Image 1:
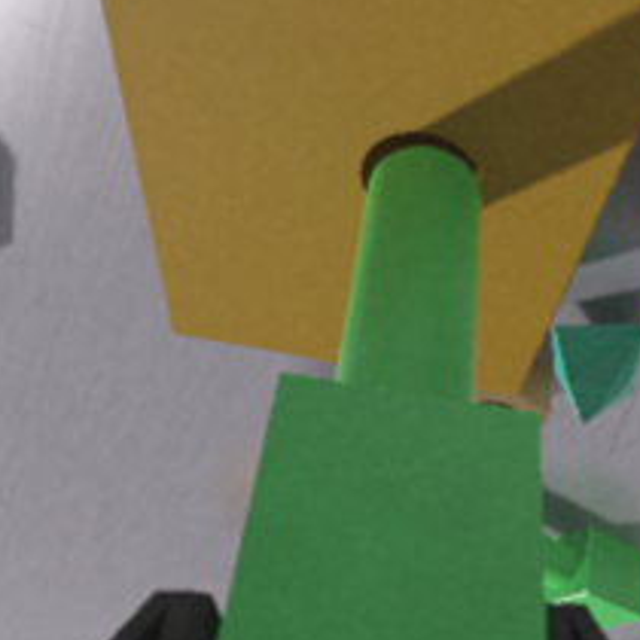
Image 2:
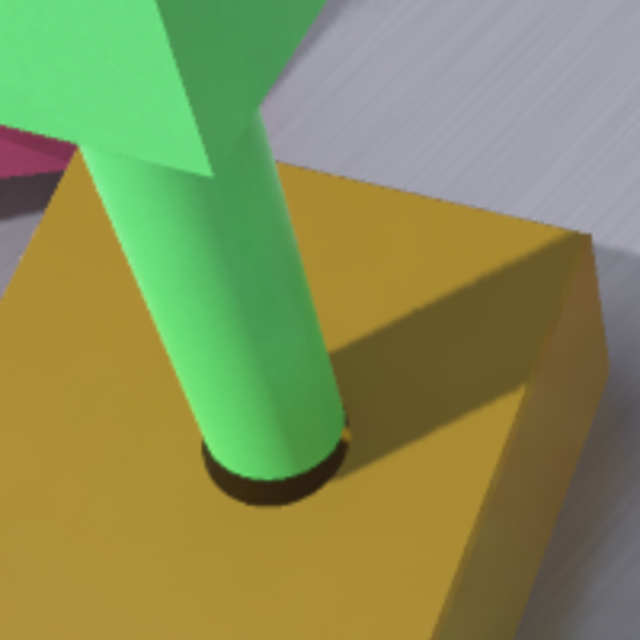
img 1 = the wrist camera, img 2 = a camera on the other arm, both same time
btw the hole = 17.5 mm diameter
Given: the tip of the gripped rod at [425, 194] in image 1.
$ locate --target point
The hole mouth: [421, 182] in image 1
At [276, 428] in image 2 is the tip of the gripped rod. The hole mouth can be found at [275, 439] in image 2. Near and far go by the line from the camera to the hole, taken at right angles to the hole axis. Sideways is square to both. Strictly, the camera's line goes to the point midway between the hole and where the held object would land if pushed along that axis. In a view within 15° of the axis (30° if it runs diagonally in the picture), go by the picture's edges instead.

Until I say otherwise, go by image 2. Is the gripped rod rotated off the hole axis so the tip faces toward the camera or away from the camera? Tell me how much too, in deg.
Toward, 5.4°
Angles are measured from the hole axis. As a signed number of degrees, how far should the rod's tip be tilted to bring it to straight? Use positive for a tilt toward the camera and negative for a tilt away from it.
-5.4°
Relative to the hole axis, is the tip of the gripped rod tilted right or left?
Left
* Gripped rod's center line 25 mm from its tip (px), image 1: [412, 315]
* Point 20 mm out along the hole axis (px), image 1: [404, 292]
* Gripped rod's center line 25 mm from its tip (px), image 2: [218, 262]
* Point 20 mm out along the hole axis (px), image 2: [214, 339]
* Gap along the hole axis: 2 mm
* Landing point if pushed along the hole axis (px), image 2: [283, 439]
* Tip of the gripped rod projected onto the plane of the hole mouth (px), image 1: [427, 182]
